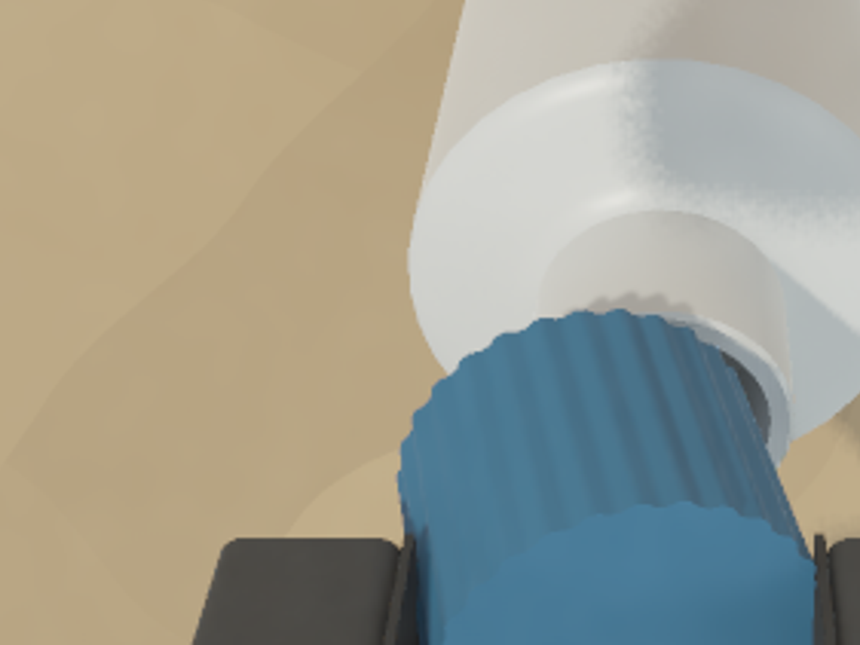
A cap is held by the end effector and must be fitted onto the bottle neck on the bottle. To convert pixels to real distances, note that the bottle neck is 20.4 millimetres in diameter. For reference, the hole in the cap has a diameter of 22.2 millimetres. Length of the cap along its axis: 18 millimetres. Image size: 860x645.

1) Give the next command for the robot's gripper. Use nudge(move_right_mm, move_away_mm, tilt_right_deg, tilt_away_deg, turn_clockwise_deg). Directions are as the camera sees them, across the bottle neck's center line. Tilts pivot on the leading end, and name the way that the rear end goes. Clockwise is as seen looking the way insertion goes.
nudge(6.0, 0.9, -14, 0, 0)

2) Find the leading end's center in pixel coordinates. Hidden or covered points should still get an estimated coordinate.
(576, 452)

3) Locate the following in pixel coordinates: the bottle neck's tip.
(659, 424)

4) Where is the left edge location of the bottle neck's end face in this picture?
(528, 419)

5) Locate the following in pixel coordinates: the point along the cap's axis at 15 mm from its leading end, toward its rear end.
(620, 614)

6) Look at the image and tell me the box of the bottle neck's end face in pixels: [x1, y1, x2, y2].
[528, 319, 789, 522]

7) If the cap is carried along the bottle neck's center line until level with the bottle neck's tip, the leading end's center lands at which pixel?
(579, 411)

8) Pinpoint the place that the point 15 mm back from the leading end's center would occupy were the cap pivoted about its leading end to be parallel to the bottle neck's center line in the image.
(564, 617)
